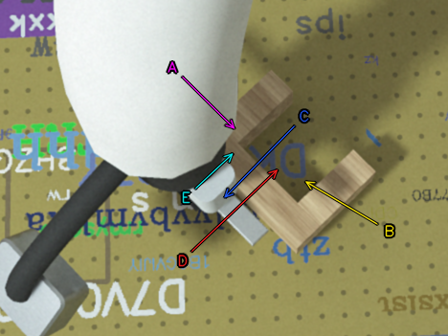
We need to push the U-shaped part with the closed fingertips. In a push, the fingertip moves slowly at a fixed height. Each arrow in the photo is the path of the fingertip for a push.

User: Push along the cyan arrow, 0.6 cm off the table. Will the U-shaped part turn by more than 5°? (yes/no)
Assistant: yes
